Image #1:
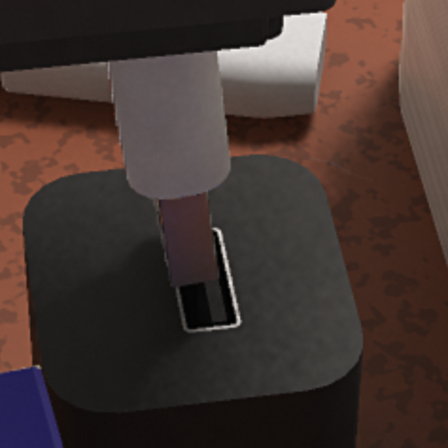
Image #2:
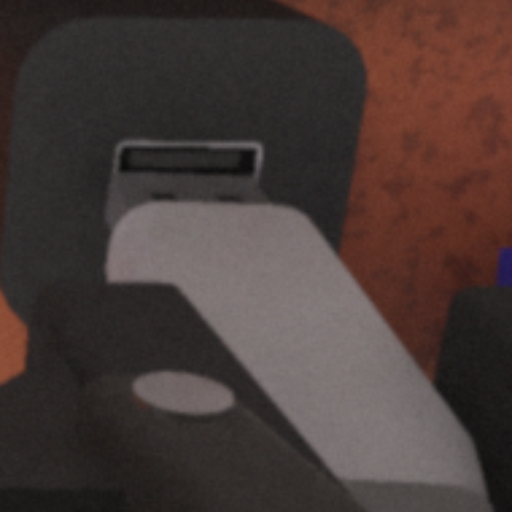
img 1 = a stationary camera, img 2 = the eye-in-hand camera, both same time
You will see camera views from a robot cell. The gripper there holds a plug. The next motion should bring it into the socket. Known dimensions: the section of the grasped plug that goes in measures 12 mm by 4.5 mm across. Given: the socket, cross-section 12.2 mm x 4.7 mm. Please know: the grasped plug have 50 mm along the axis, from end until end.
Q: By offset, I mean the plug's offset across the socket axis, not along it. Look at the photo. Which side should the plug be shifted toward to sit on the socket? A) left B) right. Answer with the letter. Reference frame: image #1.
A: B

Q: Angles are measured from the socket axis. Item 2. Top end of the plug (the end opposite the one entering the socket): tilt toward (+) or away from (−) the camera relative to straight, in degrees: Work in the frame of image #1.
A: -4°

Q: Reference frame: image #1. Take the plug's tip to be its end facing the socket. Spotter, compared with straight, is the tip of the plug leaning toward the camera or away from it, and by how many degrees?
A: Toward the camera, 4°

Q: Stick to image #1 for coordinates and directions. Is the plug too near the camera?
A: No

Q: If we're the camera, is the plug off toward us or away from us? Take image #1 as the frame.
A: away from us

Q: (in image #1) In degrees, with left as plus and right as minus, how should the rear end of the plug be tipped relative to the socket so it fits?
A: -6°

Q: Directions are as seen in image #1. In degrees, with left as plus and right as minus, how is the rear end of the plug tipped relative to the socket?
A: +6°
